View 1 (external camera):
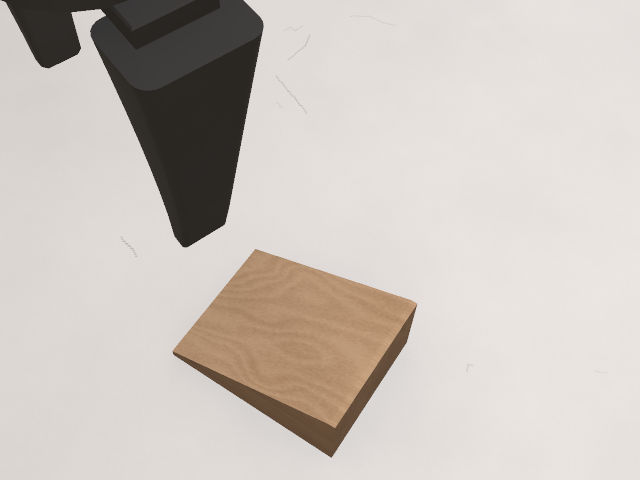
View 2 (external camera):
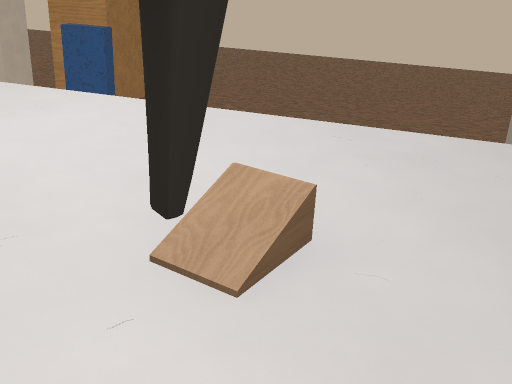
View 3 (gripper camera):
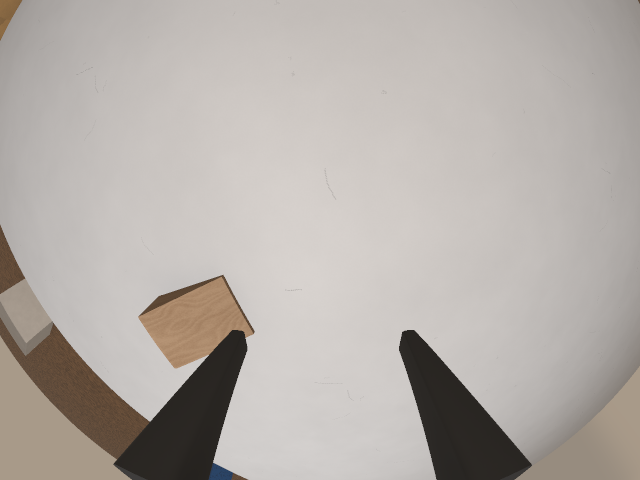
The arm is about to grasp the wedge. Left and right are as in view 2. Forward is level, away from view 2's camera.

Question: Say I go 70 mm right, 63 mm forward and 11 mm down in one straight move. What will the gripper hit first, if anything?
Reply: The wedge
